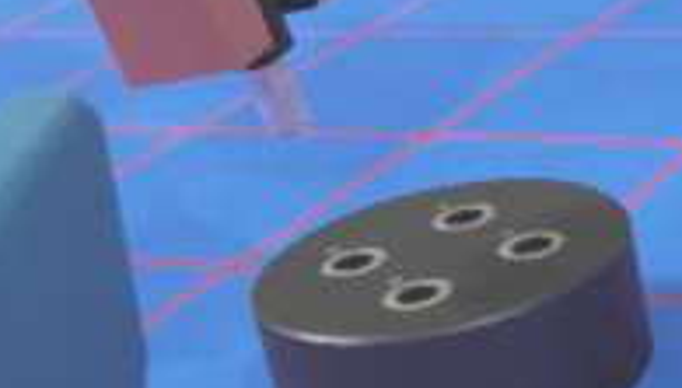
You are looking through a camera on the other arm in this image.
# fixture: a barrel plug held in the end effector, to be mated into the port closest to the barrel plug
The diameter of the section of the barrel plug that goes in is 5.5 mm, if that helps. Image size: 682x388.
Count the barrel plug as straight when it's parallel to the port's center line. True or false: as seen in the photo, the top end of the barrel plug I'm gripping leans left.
True
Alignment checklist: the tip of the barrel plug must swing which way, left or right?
left
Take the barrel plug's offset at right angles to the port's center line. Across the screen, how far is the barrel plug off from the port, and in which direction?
3 mm to the left
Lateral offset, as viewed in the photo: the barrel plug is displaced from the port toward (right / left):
Left
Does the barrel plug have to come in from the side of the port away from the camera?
No
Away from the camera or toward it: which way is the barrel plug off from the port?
toward
